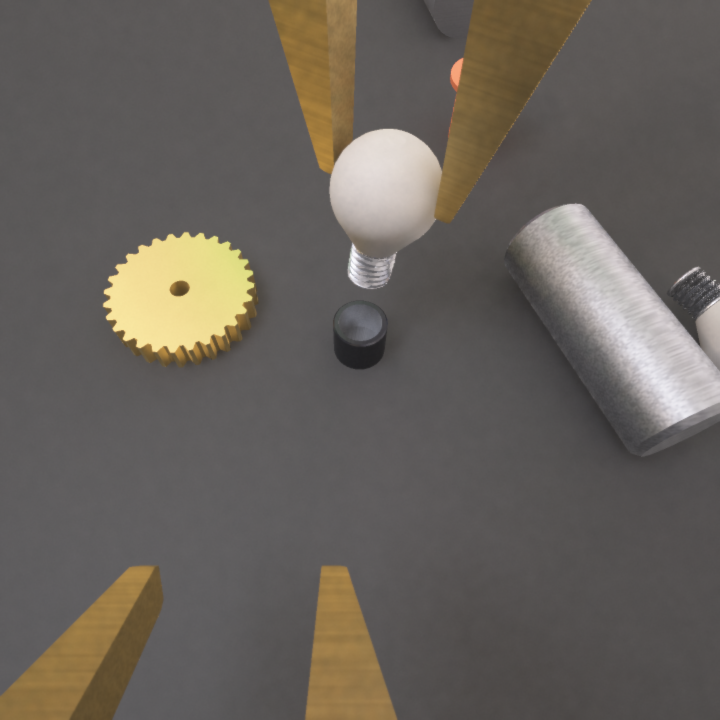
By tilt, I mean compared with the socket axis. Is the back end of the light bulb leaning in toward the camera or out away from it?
away

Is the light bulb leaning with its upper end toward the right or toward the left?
Its upper end is leaning toward the right.

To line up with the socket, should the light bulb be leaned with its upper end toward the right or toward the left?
Its upper end should be leaned toward the left.

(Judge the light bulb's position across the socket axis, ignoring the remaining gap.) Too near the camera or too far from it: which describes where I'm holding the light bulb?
Too far from it.

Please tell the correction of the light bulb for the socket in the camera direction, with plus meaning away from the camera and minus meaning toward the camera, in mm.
-8.0 mm

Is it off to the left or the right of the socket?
right

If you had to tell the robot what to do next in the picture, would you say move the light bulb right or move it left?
I'd say move it left.
